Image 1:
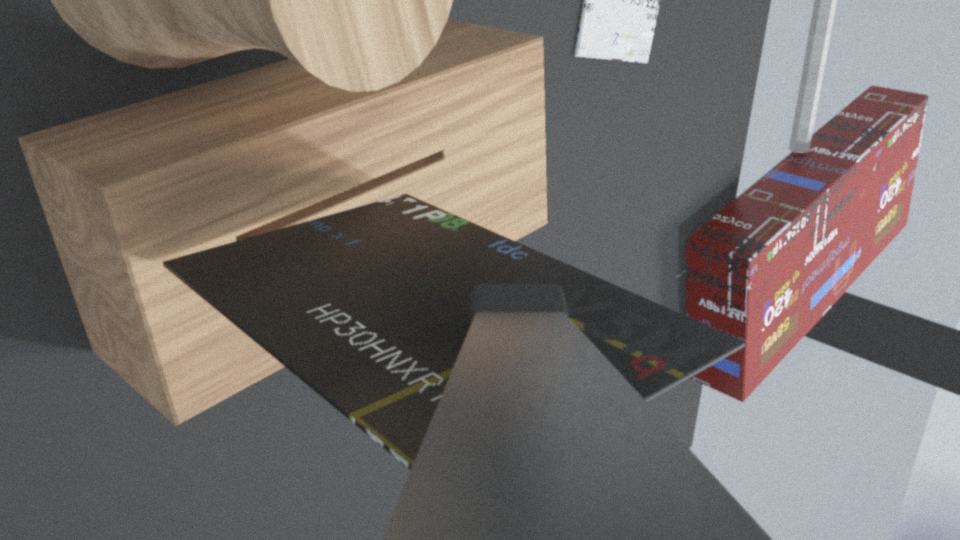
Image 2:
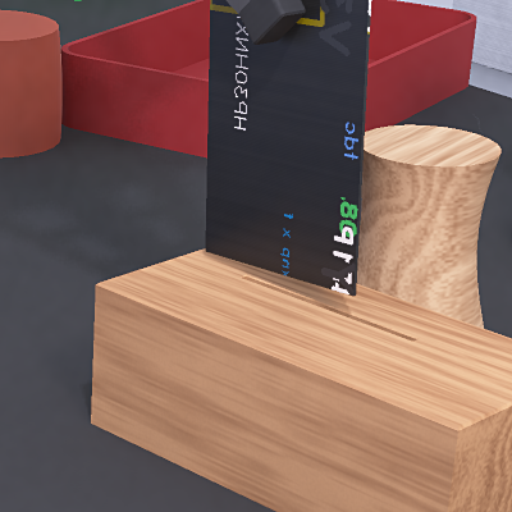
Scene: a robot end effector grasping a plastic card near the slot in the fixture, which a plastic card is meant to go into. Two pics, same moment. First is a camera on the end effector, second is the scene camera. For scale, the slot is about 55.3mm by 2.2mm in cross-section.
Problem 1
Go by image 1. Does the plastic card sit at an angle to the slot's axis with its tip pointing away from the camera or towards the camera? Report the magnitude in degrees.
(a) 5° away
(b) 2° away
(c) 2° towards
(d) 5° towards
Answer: a
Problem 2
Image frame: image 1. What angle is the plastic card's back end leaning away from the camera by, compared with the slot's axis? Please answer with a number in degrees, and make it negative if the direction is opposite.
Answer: -5
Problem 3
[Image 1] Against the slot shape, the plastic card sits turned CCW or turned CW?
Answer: CW
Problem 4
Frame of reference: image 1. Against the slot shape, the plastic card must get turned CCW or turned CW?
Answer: CCW
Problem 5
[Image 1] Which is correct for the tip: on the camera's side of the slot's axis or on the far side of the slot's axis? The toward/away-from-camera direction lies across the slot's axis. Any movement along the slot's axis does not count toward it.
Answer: camera's side
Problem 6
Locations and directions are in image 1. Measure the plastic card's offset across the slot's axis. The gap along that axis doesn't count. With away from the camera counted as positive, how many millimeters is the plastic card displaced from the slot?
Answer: -13 mm
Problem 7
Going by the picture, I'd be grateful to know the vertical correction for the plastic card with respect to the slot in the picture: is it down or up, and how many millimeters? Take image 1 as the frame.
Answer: Up, 11 mm
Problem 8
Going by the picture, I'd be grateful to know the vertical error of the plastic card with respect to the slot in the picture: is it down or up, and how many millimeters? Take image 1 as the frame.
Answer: Down, 11 mm
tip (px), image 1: (295, 226)
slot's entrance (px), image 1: (349, 194)
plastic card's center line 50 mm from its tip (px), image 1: (449, 314)
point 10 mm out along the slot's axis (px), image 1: (379, 206)
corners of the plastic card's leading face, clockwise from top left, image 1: (169, 259), (400, 194), (400, 198), (170, 263)
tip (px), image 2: (277, 273)
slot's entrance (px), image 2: (326, 306)
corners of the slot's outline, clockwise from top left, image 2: (241, 277), (246, 275), (417, 338), (411, 340)
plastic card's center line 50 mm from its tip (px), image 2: (284, 76)
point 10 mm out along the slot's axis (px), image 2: (329, 269)
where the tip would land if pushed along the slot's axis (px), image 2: (276, 287)
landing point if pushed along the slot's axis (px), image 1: (284, 220)
